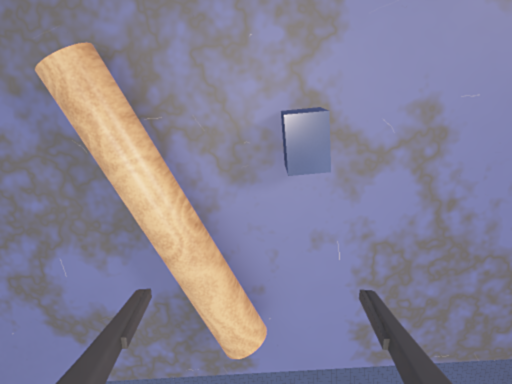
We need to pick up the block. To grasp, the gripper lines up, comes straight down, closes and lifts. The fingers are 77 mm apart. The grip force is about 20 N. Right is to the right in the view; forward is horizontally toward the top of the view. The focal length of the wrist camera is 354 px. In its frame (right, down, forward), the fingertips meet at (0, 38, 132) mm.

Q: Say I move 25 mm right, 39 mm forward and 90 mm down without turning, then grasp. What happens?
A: It's held firmly, and lifts cleanly.

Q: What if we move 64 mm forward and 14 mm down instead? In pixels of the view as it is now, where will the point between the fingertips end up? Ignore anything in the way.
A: (255, 114)

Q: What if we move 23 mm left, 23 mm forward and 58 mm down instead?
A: (210, 189)

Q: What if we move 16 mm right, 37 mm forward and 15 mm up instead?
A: (307, 215)

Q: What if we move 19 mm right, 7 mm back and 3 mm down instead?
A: (304, 303)
